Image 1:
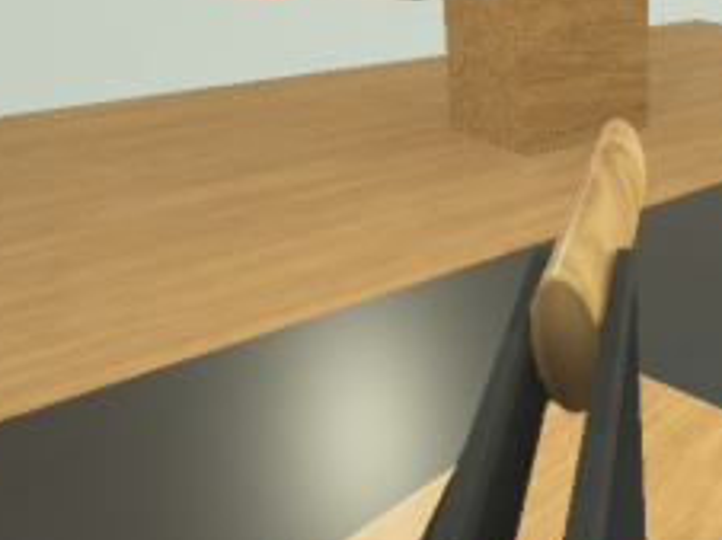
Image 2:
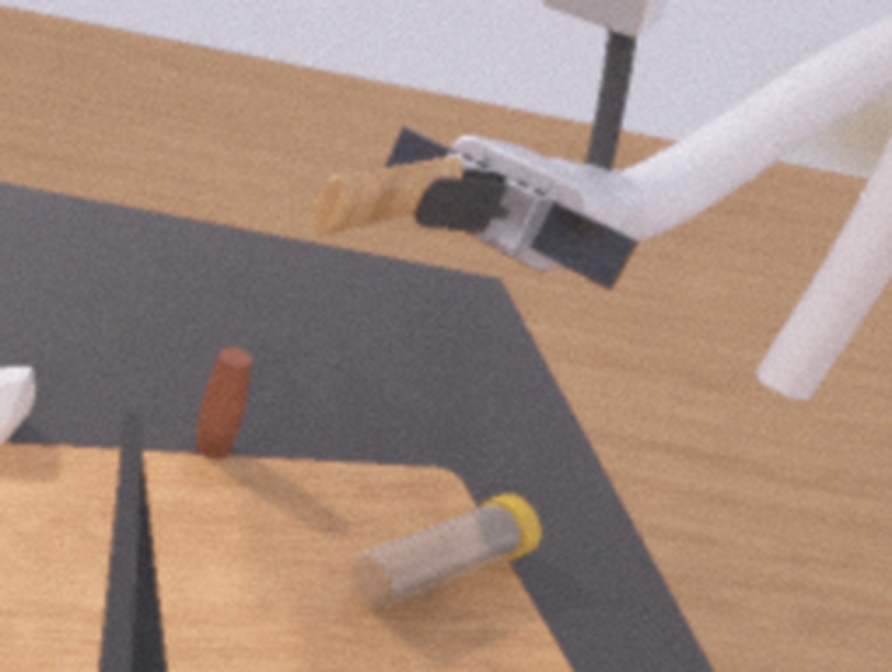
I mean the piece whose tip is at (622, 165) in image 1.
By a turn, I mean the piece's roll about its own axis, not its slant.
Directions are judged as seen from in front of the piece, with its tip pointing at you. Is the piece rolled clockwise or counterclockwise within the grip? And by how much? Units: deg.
5 degrees clockwise

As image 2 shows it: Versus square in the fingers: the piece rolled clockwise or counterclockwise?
Clockwise

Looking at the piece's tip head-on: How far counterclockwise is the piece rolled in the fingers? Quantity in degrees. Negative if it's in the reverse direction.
-5
